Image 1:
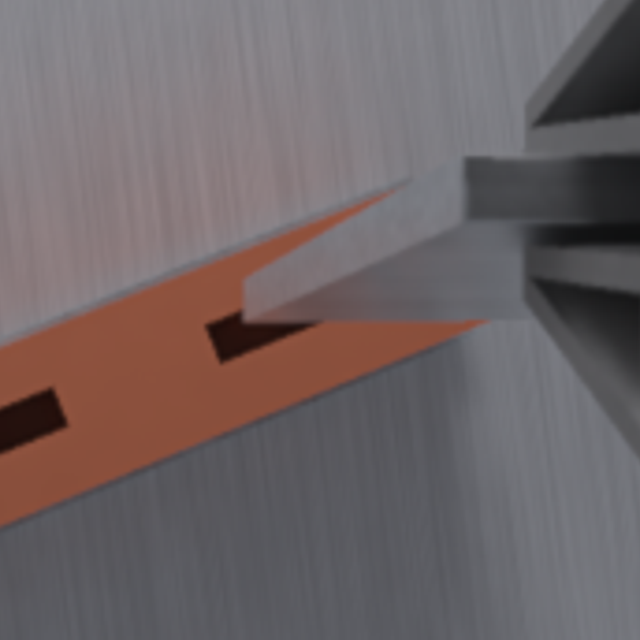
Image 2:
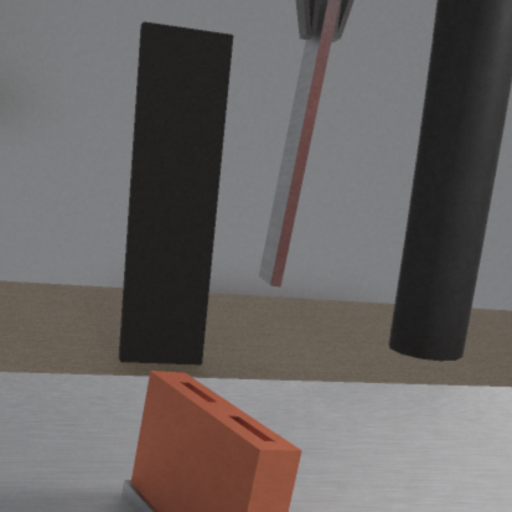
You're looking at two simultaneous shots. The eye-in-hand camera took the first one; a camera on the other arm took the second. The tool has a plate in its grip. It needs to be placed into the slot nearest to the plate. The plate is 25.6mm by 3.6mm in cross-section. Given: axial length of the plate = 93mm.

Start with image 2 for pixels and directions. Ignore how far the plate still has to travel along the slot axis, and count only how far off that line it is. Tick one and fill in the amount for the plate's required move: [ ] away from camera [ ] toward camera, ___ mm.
Toward camera, 1.7 mm
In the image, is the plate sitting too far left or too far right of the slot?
Left
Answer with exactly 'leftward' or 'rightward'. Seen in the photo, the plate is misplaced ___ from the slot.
leftward
